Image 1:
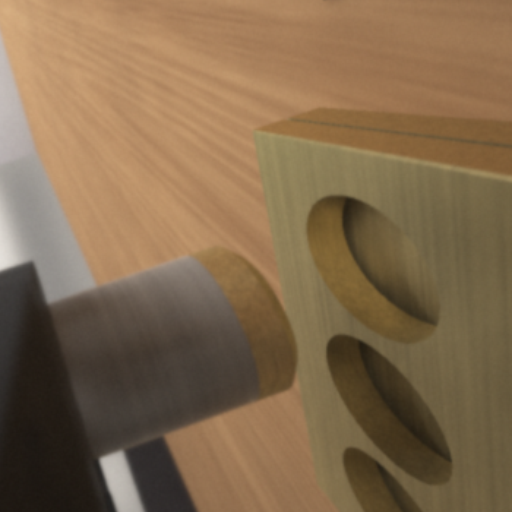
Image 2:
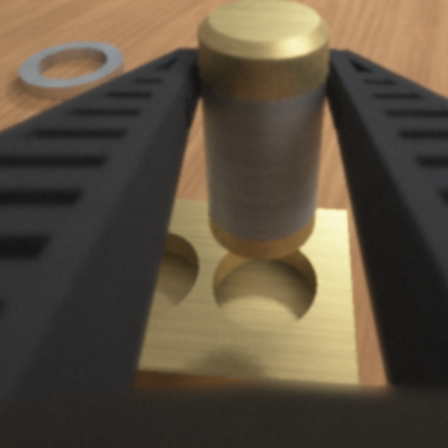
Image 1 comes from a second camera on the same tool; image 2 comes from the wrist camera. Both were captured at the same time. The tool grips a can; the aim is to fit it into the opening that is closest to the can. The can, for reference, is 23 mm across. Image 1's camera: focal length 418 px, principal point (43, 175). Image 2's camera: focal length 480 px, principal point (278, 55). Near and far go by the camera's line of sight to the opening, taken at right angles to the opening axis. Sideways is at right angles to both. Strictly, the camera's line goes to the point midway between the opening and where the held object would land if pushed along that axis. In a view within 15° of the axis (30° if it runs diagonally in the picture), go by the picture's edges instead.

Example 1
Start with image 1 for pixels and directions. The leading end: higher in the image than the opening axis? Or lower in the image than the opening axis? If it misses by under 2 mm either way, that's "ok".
ok
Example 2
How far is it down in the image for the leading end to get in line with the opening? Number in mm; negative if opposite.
-1
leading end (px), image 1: (255, 310)
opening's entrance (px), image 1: (362, 266)
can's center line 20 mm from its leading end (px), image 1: (139, 351)
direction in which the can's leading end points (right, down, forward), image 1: [0.95, -0.31, 0.04]
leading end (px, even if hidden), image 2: (262, 222)
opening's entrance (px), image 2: (265, 280)
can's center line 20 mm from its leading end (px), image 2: (263, 148)
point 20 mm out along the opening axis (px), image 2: (265, 218)
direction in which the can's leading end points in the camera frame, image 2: [-0.02, 0.89, 0.46]
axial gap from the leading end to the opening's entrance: 19 mm
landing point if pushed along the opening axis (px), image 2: (262, 282)
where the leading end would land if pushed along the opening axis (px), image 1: (365, 271)
